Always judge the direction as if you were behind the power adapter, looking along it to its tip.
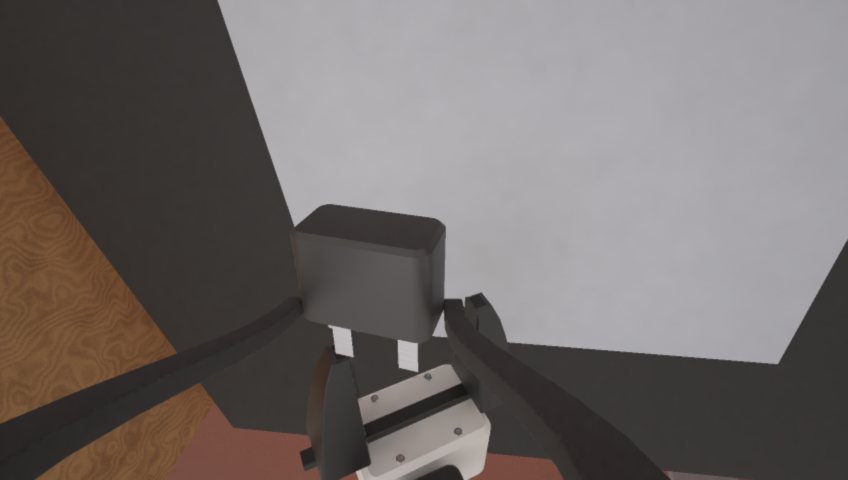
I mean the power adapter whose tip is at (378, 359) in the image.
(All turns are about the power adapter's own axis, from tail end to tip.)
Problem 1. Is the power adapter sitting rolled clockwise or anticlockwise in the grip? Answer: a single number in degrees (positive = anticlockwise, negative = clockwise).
-16
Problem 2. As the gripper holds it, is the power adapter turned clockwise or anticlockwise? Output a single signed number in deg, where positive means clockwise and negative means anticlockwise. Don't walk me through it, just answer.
16
